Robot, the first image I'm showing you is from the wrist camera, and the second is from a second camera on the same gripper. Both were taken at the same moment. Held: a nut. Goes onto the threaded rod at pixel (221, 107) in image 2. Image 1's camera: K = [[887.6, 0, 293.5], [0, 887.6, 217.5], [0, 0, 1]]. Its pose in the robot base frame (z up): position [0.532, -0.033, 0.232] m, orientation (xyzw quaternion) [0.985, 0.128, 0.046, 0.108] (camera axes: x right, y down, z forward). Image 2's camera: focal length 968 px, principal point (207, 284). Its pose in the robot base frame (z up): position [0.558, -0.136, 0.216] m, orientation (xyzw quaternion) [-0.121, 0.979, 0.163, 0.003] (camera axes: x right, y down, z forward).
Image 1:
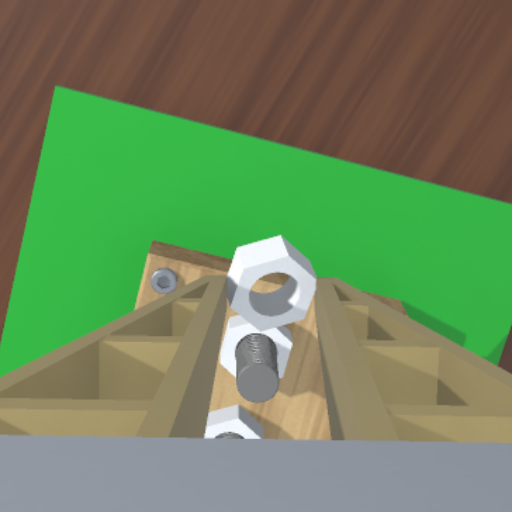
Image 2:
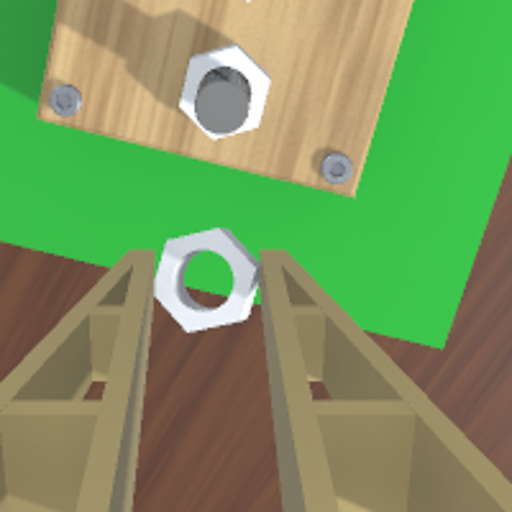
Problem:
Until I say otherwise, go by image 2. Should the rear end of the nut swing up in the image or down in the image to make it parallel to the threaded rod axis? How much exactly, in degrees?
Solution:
16° down

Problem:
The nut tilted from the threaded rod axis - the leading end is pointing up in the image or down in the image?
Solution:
Down

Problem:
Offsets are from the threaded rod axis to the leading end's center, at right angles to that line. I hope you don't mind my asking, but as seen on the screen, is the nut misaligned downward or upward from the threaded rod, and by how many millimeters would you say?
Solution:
Downward, 28.8 mm

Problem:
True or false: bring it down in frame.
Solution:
False

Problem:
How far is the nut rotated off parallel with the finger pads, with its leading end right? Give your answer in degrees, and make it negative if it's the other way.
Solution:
12

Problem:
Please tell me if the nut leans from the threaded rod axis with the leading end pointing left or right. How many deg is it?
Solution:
9° right

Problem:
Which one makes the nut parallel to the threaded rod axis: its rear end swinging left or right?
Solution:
Right

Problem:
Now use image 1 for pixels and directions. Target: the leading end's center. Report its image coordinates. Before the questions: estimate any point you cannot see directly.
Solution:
(266, 272)

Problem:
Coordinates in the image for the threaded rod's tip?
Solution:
(258, 383)

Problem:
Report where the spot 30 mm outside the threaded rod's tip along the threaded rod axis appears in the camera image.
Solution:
(261, 446)

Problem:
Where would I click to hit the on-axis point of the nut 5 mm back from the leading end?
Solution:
(271, 285)

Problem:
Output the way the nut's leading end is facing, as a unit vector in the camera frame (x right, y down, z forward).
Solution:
[-0.21, -0.48, 0.85]

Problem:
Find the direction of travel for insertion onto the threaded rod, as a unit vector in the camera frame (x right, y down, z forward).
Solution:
[-0.06, -0.22, 0.97]

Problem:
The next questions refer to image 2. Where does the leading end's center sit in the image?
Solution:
(213, 278)

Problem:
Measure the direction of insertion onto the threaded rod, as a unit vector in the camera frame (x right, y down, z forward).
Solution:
[0.04, -0.32, 0.95]

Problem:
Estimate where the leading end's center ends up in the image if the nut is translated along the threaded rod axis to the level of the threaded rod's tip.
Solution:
(214, 263)

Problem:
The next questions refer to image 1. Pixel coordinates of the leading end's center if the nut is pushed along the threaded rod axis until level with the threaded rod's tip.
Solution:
(265, 260)

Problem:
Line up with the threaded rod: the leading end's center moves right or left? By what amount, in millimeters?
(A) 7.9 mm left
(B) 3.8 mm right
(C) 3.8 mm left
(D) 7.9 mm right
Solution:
C

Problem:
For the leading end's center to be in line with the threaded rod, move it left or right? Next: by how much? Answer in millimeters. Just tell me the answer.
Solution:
3.8 mm left

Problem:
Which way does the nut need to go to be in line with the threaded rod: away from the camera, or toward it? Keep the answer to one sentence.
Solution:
It needs to go away from the camera.

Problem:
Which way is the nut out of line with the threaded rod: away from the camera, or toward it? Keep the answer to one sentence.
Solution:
It is out of line toward the camera.
